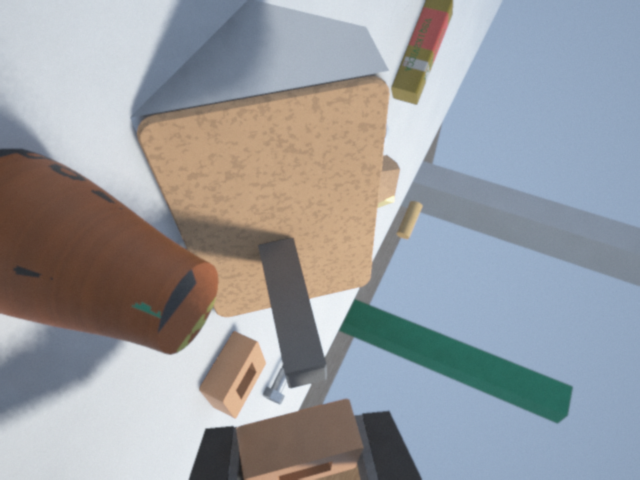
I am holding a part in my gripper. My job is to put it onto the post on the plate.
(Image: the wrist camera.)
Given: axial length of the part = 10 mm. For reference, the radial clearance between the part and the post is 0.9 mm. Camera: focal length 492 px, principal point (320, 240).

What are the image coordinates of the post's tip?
(307, 378)

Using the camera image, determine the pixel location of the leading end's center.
(295, 425)

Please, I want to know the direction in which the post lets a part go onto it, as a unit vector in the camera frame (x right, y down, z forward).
[-0.24, -0.79, 0.56]

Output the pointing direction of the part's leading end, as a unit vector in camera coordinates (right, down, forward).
[-0.25, -0.81, 0.54]

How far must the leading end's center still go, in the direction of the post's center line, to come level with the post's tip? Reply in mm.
9.0 mm

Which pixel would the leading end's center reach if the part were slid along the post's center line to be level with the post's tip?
(286, 385)

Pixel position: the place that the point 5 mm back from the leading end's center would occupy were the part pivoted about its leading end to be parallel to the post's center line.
(300, 449)

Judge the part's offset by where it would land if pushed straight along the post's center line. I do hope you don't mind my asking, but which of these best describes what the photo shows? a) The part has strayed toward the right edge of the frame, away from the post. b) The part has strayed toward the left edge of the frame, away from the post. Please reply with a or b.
b

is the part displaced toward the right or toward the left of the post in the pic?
toward the left

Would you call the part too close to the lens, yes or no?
No

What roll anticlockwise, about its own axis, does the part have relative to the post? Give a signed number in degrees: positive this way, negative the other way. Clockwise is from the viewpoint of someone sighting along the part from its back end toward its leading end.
-2

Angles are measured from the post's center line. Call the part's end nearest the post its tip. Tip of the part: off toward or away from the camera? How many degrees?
Toward, 2°

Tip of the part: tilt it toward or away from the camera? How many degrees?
Away, 2°

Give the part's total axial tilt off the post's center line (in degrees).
2°
